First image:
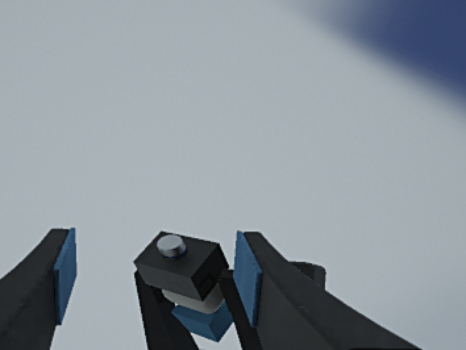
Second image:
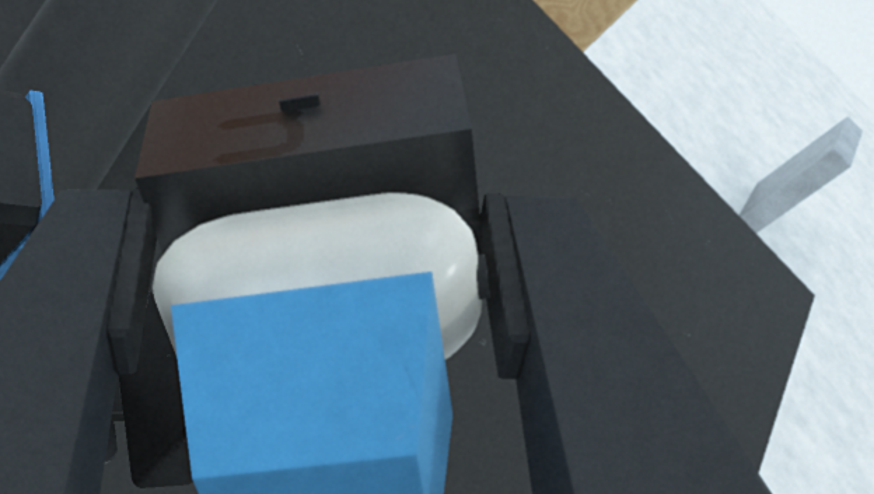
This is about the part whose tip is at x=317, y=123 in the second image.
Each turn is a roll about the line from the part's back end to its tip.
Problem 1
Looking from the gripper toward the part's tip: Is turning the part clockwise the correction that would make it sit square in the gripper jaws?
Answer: Yes
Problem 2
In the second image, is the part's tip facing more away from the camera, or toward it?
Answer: Away
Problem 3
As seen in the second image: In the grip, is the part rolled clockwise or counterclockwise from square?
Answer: Counterclockwise
